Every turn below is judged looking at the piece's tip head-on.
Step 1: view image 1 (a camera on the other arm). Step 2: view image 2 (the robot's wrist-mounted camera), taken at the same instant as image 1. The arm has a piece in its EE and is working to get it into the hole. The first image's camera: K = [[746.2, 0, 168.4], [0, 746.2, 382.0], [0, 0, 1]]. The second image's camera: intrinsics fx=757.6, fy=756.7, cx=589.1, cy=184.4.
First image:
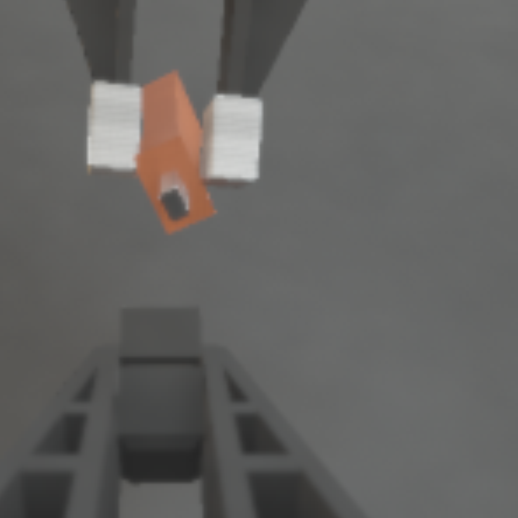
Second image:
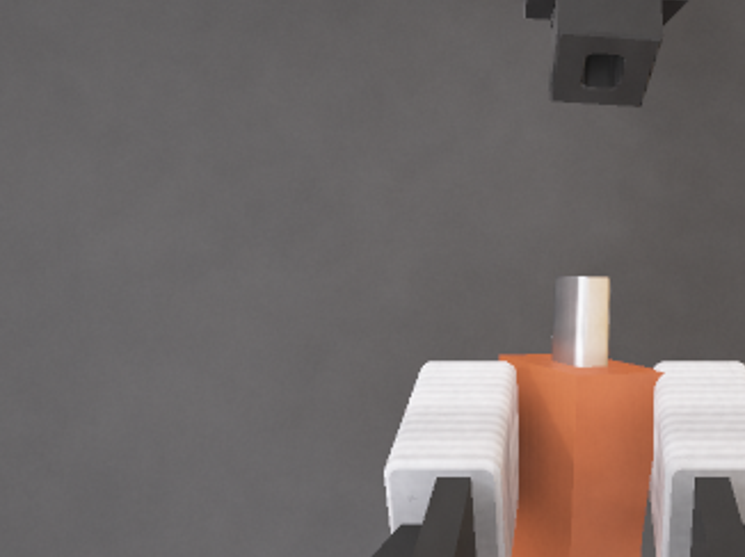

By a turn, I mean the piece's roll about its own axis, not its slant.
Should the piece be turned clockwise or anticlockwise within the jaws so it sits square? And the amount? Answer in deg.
31.2 degrees clockwise
